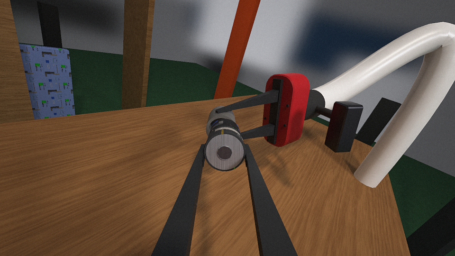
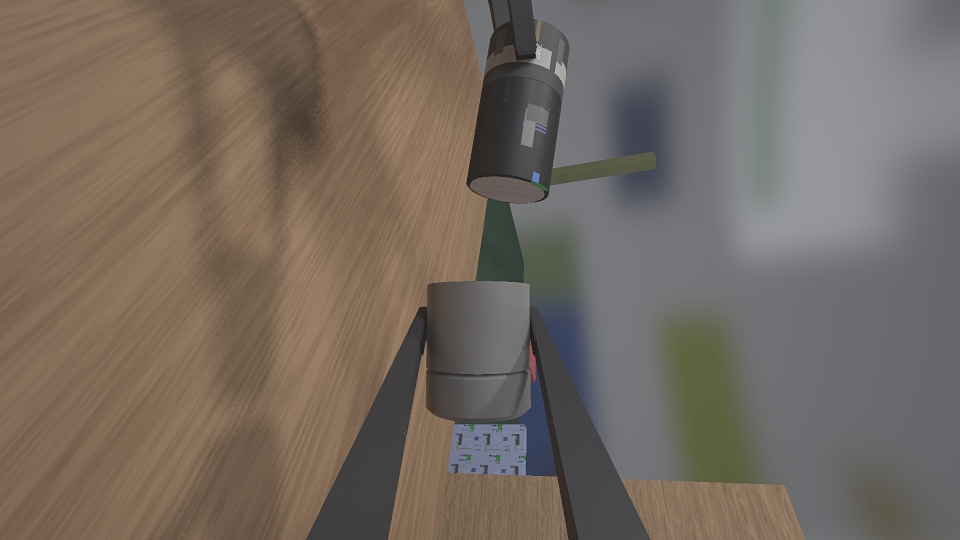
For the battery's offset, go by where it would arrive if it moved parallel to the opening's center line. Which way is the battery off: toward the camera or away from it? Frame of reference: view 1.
Toward the camera, 11.6 mm.
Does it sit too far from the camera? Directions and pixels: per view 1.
No.
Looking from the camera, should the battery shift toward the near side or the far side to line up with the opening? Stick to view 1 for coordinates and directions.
Far side
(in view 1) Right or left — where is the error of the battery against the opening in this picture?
Right
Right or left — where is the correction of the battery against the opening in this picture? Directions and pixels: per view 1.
Left
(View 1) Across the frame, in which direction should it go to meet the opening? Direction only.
left
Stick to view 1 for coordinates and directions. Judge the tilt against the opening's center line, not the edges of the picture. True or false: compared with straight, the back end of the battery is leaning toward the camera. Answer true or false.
true
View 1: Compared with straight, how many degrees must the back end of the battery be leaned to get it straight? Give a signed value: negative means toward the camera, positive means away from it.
+9.0°
